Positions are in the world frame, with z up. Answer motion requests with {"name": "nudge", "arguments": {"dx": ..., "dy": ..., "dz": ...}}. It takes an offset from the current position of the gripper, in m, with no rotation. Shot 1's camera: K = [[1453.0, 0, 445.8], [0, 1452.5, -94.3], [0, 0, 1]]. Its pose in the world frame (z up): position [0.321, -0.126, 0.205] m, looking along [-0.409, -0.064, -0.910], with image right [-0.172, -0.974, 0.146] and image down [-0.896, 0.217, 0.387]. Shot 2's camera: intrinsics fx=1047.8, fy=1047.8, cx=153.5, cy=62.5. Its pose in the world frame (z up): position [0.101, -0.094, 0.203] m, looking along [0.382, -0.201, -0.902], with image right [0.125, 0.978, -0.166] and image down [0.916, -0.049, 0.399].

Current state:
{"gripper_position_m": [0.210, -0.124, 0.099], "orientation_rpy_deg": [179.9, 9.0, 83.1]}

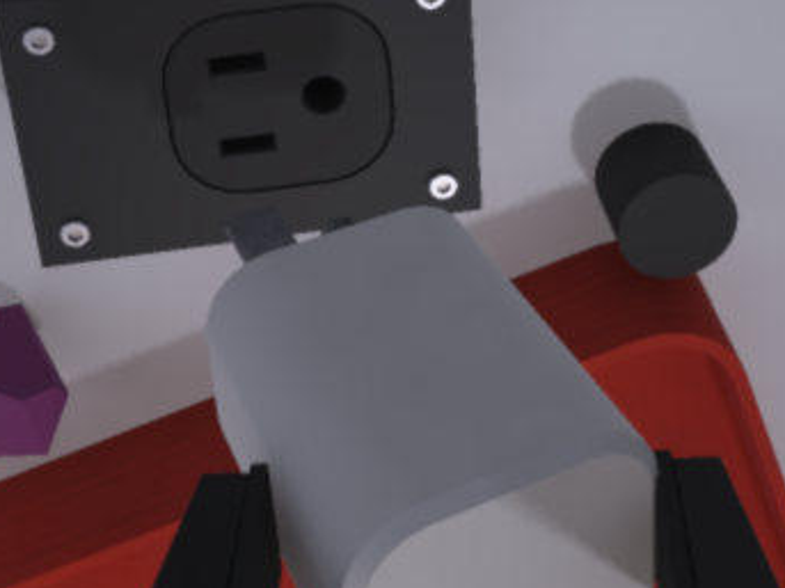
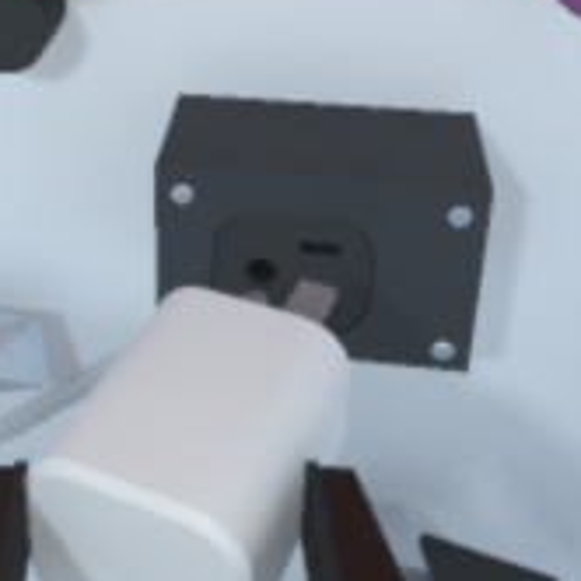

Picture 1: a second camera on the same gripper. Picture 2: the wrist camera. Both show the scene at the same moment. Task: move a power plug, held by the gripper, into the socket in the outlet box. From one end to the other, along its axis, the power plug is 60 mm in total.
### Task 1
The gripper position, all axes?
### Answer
[0.210, -0.124, 0.099]
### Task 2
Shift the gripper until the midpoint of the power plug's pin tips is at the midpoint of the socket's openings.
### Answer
{"name": "nudge", "arguments": {"dx": 0.008, "dy": -0.001, "dz": -0.022}}
